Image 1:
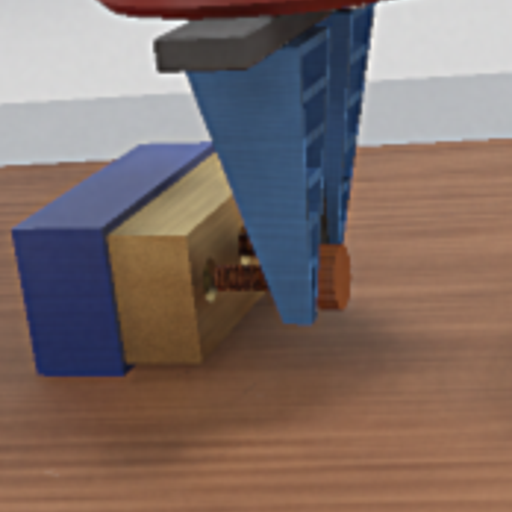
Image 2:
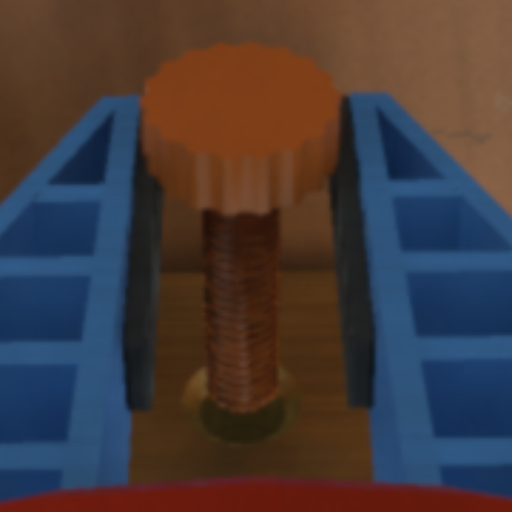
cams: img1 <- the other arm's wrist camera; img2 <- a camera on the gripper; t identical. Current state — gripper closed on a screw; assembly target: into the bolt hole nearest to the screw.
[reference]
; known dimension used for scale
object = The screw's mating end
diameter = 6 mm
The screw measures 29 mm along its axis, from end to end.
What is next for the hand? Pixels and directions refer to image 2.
It's lined up and straight, so slide it straight in.
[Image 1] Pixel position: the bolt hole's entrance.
[210, 279]
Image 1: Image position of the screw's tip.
[218, 277]
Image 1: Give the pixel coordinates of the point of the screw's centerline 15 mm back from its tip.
[283, 277]
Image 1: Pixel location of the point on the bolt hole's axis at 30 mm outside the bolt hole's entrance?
[341, 279]
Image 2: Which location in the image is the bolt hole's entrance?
[242, 399]
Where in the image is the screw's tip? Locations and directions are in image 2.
[242, 386]
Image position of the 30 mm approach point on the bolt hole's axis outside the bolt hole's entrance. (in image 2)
[236, 97]
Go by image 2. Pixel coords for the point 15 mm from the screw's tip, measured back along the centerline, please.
[241, 243]
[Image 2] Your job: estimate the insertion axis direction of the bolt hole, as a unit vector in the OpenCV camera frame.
[0.02, 0.86, 0.51]
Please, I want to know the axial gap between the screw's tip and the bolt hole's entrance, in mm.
1.8 mm
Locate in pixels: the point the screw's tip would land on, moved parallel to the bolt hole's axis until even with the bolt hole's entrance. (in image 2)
[242, 403]
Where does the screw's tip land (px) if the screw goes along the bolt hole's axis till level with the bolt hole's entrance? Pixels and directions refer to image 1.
[210, 277]
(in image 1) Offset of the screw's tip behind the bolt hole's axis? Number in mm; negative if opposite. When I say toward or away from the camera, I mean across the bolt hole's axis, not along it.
-0.1
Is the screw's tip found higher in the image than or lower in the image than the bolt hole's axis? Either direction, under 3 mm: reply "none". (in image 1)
none
